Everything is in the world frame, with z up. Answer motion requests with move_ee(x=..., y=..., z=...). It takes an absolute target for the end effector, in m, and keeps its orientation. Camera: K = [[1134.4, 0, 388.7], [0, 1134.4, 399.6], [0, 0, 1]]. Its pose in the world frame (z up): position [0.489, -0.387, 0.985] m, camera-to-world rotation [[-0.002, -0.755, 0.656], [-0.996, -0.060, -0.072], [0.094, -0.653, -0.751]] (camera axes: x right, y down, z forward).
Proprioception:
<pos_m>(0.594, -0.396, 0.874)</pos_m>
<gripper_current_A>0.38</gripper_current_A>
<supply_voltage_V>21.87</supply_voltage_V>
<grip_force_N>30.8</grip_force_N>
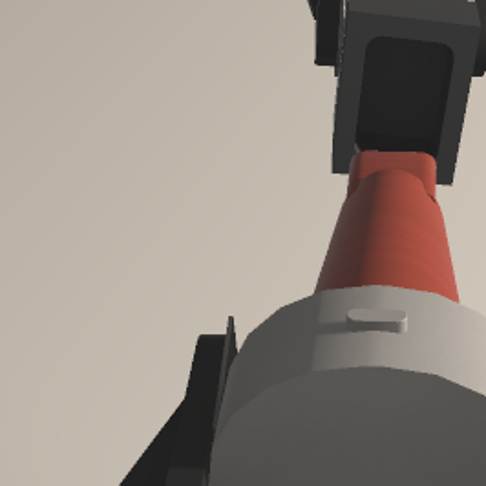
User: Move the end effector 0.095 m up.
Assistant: move_ee(x=0.594, y=-0.396, z=0.969)
